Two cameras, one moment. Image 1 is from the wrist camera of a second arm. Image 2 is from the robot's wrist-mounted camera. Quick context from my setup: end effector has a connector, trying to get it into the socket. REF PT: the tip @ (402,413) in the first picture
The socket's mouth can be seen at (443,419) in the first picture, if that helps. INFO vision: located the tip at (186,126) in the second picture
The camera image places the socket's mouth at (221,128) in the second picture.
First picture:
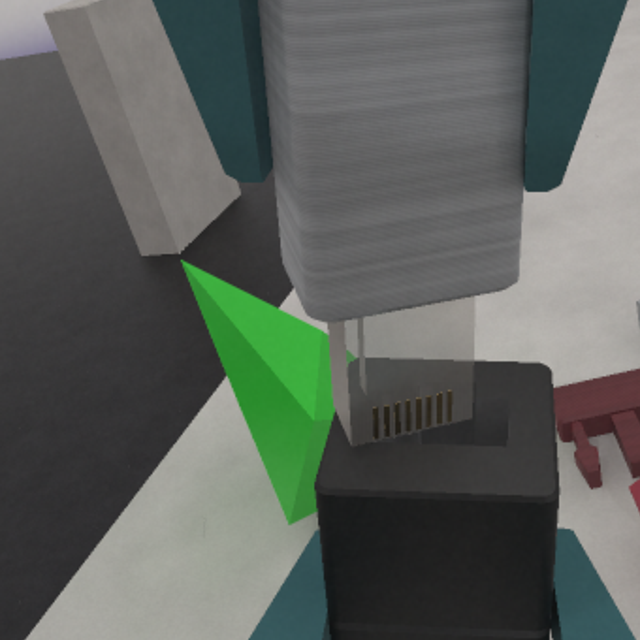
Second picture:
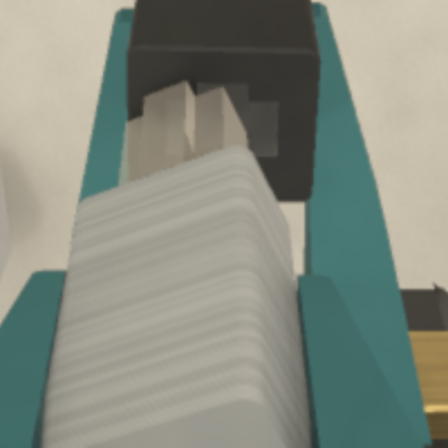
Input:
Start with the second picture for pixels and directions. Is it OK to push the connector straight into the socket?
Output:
Not yet. Twist the connector 25 deg clockwise, as seen from its back end. Shift the connector 3.9 mm to the right. Then push it straight in.
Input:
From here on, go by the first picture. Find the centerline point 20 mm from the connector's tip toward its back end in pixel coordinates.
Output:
(397,221)
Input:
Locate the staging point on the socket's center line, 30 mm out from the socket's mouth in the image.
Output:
(439,111)
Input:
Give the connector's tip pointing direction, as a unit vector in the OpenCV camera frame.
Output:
[-0.01, 0.88, 0.48]
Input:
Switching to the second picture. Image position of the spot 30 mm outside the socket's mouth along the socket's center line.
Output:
(221,334)
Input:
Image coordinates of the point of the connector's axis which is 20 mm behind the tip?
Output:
(182,251)
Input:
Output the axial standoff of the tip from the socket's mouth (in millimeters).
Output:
0.2
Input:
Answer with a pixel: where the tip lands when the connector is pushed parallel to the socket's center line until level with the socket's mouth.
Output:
(186,125)
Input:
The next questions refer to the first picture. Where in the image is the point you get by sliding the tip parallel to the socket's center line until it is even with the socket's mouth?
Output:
(402,415)
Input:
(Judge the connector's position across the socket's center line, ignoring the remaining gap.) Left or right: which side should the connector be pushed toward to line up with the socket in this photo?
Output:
right
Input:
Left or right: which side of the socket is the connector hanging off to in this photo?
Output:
left
